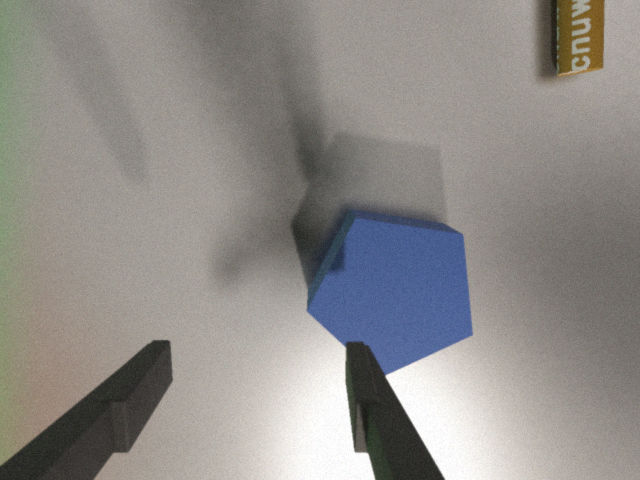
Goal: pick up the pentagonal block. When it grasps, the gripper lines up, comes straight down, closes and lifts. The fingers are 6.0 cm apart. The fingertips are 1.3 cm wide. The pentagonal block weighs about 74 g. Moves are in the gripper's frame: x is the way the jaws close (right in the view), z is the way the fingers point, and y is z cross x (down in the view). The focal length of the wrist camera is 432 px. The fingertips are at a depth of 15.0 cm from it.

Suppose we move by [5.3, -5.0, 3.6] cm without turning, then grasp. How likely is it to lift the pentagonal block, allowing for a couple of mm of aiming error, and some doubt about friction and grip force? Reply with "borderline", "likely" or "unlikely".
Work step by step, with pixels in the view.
Open fingertips: [325, 206] and [472, 207]
Their height above the table: 1.6 cm
Way in: clear.
The fingers overlap it by 1.0 cm from their tips.
They only catch its edge, so the first finger pushes it aside.
Answer: unlikely
